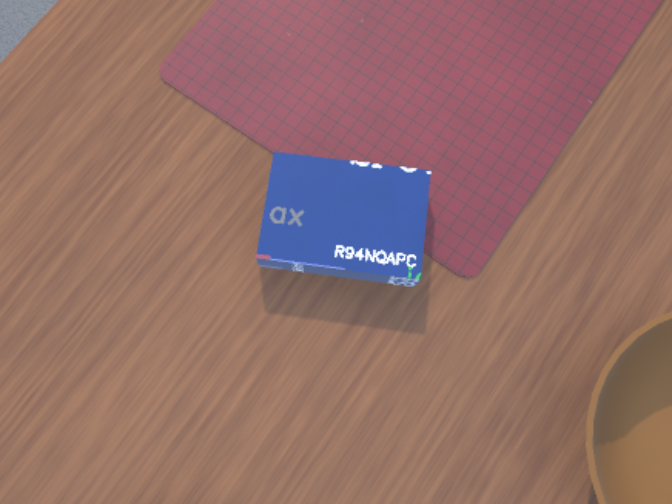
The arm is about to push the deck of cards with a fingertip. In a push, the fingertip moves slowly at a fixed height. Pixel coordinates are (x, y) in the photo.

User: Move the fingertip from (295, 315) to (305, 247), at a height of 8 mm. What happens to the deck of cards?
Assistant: It slides, and turns clockwise by about 10° (seen from above).
